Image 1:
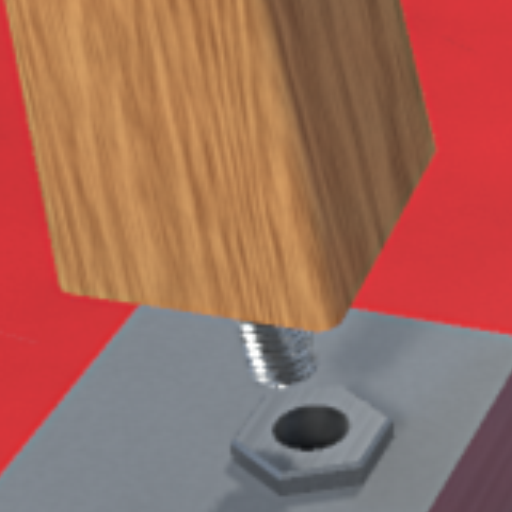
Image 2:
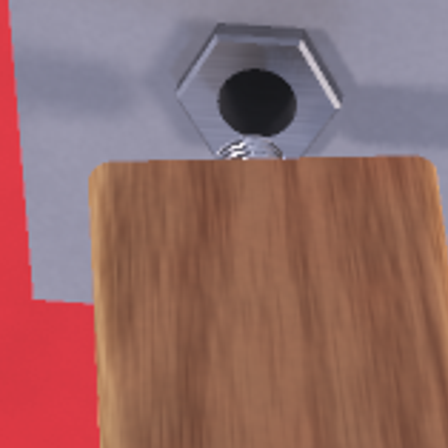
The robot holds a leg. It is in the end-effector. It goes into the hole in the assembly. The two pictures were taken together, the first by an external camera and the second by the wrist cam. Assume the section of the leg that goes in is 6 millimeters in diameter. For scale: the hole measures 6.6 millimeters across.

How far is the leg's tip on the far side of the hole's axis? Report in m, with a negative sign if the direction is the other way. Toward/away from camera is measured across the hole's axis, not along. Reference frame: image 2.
0.0020
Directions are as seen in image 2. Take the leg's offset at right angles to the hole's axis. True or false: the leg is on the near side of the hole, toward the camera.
False
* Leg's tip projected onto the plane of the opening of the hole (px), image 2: (256, 124)
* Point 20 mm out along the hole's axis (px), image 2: (229, 244)
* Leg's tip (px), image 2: (249, 164)
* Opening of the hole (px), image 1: (311, 427)
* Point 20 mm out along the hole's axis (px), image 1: (293, 230)
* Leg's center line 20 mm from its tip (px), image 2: (263, 322)
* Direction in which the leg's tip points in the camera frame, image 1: [0.07, 0.76, 0.64]
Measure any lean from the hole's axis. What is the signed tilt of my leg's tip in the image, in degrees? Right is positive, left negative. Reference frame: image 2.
-9.0°
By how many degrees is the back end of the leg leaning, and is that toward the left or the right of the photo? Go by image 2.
9.0°, toward the right.
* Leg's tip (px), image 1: (284, 366)
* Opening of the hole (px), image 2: (257, 103)
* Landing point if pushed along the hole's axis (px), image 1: (289, 423)
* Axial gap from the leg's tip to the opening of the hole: 0.0061 m
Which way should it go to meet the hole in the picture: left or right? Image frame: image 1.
Right
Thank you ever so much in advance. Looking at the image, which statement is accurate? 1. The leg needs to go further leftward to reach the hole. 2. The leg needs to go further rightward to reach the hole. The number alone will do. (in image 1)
2
